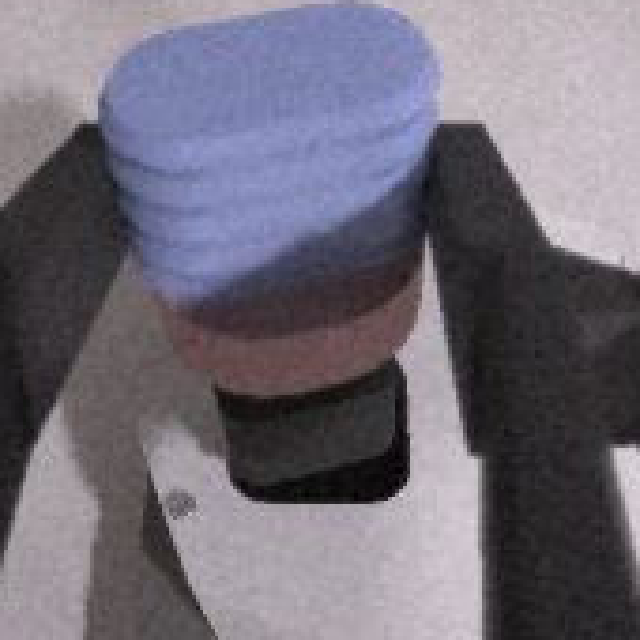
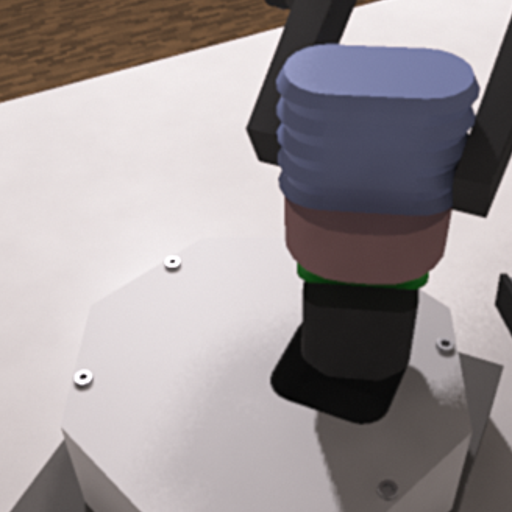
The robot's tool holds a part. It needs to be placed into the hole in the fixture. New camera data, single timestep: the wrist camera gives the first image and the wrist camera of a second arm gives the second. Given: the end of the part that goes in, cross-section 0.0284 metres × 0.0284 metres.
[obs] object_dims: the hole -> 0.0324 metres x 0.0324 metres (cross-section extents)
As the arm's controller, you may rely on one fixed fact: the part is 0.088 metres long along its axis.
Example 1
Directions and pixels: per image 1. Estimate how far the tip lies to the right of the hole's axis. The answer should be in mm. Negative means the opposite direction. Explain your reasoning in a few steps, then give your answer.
Tip at (302, 426), hole at (318, 423)
Gap along the axis ≈ 4.2 mm
Pushed straight in, it lands at (303, 437)
Its miss has a component of 16.8 px to the left
Scale that way ≈ 5.3 px/mm
Offset = 16.8 / 5.3 = 3.2 mm
Answer: -3.2

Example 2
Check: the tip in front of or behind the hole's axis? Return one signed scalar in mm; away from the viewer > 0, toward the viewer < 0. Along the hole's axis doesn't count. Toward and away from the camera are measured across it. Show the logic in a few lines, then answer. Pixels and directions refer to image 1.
Image 1: tip at (302, 426), hole at (318, 423)
Image 2: tip at (355, 352), hole at (341, 366)
Let g be the gap along the axis, d the offset away from image 1's camera, and s the offset to the right in image 1
s ≈ -3.2 mm
In image 1 it looks -0.5 mm out along the axis: 0.47 g + 0.89 d + 0.02 s = -0.5
In image 2 it looks 4.2 mm out along the axis: 0.65 g - 0.75 d + 0.15 s = 4.2
Solving: g = 4.1 mm, d = -2.7 mm
Answer: -2.7

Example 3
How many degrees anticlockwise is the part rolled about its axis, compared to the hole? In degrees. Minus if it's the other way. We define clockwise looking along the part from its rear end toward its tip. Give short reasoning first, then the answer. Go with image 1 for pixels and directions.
Across its tip, its midline runs from (253, 438) to (350, 414)
Matched to the hole, that would run from (252, 426) to (352, 427)
So it's rolled about 17° anticlockwise
Answer: 17

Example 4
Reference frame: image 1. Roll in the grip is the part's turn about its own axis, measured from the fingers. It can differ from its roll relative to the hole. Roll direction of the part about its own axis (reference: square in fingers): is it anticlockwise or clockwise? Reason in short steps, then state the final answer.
Across its tip, its midline runs from (253, 438) to (350, 414)
Square in the fingers, that would run from (252, 426) to (352, 427)
So it's rolled about 17° anticlockwise
Answer: Anticlockwise
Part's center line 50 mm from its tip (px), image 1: (285, 265)
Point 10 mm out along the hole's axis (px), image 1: (316, 398)
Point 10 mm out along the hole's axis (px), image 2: (342, 343)
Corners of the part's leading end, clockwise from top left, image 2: (324, 325), (389, 330), (388, 381), (319, 375)
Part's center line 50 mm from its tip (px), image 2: (366, 214)
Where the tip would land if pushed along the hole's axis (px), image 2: (354, 362)

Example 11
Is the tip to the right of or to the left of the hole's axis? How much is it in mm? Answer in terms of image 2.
Right, 3.6 mm

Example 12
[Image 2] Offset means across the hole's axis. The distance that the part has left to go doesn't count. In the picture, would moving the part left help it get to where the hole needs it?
Yes

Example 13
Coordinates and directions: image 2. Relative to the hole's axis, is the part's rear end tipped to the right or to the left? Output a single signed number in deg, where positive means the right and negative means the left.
0

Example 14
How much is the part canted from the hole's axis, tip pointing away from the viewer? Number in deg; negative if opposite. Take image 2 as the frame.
0
